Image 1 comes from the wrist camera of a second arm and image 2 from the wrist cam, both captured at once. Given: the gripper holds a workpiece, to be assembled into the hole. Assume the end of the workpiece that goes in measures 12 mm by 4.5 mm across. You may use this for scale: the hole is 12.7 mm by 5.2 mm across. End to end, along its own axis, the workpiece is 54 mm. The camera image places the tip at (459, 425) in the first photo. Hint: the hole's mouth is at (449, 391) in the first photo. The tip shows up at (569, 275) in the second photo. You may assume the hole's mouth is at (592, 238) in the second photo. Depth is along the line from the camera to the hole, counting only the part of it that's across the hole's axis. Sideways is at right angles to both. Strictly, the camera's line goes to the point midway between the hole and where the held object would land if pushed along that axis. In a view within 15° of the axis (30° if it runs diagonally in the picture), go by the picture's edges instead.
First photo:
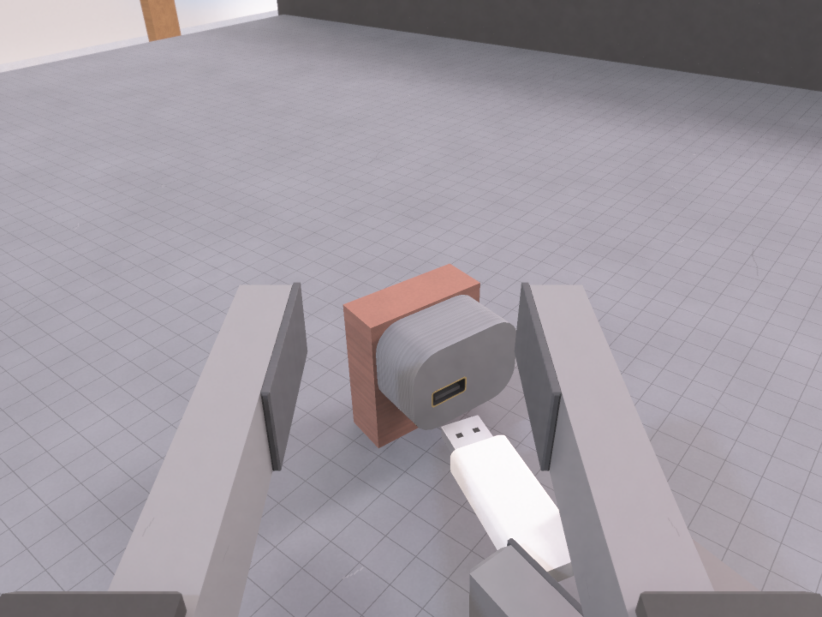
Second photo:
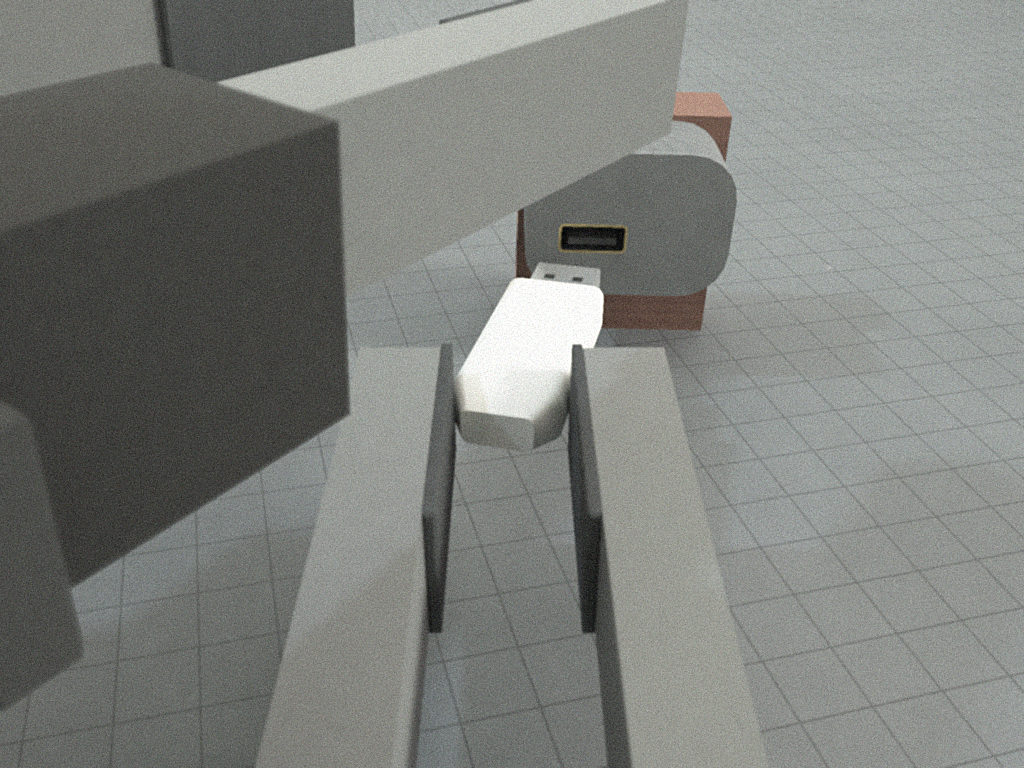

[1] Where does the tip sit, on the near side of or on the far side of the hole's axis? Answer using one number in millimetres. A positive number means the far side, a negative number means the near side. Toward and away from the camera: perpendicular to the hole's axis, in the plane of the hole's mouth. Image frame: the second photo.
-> +1.6

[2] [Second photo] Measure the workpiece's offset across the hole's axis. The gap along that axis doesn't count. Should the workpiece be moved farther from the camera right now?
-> No

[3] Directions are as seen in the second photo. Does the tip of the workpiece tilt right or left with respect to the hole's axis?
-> Right

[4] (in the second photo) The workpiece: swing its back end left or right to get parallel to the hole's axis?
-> Right

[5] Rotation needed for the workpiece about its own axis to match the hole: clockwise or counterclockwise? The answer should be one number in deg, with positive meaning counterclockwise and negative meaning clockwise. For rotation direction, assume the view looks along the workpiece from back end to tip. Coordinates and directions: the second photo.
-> -2

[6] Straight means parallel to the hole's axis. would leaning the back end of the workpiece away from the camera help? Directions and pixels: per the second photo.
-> yes

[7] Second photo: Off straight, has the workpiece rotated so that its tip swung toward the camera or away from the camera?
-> Away from the camera
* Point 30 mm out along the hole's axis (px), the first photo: (516, 448)
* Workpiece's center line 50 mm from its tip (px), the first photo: (548, 561)
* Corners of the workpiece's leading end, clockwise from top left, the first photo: (440, 426), (477, 414), (477, 425), (441, 437)
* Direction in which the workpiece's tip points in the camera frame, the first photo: [-0.36, -0.50, 0.78]
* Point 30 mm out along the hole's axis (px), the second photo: (604, 310)
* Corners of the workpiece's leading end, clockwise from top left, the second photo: (538, 261), (600, 268), (599, 289), (538, 282)
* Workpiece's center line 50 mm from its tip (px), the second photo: (503, 416)
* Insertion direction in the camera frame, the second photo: [0.00, -0.54, 0.84]
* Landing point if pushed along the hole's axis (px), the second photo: (566, 250)
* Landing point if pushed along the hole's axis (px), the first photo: (436, 404)
